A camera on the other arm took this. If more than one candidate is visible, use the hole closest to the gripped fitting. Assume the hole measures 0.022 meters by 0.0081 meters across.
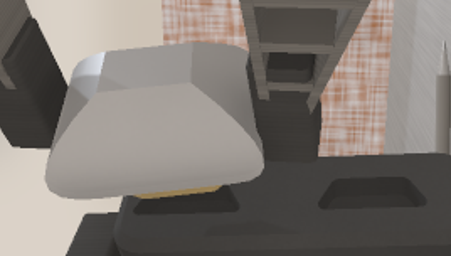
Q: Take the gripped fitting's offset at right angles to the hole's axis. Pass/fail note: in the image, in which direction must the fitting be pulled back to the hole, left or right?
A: Right
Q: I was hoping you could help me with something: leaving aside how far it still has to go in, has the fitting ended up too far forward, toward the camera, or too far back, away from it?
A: forward
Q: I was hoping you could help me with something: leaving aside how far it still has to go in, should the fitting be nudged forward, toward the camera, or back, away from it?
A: back
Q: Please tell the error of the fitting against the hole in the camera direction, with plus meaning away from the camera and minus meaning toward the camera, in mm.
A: -1.5 mm
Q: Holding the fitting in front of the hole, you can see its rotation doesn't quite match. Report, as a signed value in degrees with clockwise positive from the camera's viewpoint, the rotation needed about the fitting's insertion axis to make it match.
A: +6 degrees
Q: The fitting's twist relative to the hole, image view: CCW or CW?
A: CCW
